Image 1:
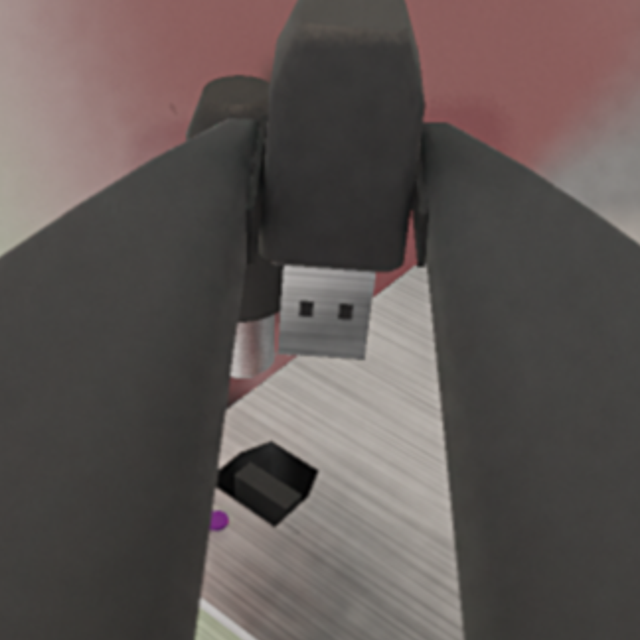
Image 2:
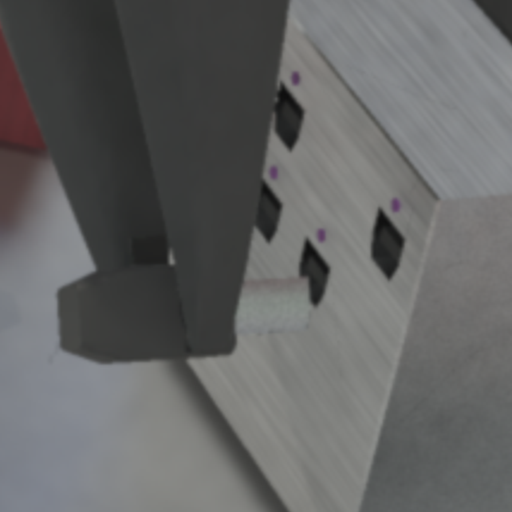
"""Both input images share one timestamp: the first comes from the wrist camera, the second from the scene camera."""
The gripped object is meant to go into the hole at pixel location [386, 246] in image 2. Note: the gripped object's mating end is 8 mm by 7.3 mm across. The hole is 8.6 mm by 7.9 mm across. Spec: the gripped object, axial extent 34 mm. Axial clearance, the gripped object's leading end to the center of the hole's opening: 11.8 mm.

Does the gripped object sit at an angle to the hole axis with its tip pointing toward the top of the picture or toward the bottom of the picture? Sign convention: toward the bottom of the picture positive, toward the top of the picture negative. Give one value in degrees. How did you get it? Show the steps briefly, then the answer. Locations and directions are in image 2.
Tip at [298, 304]
30 mm back along its center line: [95, 316]
If it were straight, that would be at [99, 324]
The difference has a component of 7.5 px toward the top of the picture
At about 7.35 px/mm, that's 7.5 / 7.35 = 1.0 mm
Its tail end leans asin(1.0 / 30) = 2° that way, so its tip points toward the bottom of the picture
So: 2
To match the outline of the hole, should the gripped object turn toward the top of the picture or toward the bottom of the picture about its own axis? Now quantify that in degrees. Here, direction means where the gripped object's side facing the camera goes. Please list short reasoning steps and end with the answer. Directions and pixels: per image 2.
Across its tip, its midline runs from [297, 278] to [300, 331]
Matched to the hole, that would run from [304, 283] to [293, 326]
So it's rolled about 38° toward the top of the picture
So: Down, 38°
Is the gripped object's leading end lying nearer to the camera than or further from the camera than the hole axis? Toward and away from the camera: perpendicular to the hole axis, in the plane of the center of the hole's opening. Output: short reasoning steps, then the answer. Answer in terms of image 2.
Image 2: tip at [298, 304], hole at [386, 246]
Image 1: tip at [322, 332], hole at [267, 478]
Let g be the gap along the axis, d the offset away from image 2's camera, and s the offset downward in image 2
s ≈ 6.9 mm
In image 2 it looks 12.4 mm out along the axis: 0.88 g + 0.47 d = 12.4
In image 1 it looks 4.9 mm across the axis (right is positive): 1.0 d + 0.07 s = 4.9
Solving: g = 11.7 mm, d = 4.4 mm
So: Further
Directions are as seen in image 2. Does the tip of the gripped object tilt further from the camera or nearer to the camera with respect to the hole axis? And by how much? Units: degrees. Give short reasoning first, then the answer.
If it were straight, the gripped object would be seen about 64° from end-on
It's seen about 66° from end-on
Its tail end leans 66 - 64 = 2° further from the camera, so its tip points nearer to the camera
So: Nearer, 2°
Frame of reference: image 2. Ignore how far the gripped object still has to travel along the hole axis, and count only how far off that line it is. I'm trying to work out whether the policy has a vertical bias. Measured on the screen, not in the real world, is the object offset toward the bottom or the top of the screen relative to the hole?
Bottom
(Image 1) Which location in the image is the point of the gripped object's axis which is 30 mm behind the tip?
[349, 47]
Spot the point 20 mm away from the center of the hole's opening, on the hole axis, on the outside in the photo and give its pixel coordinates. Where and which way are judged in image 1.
[270, 304]
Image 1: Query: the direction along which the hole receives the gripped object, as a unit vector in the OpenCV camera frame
[-0.03, 0.90, 0.43]
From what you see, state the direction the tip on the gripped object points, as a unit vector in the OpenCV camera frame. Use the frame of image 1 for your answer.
[-0.08, 0.89, 0.46]
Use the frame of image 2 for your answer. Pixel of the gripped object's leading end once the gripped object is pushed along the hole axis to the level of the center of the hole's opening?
[375, 297]
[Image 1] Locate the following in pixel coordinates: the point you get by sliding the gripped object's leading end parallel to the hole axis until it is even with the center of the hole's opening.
[318, 428]
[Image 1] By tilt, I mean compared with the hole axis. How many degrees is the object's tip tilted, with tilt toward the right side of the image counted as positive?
-3°
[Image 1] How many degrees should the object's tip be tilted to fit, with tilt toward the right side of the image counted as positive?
3°
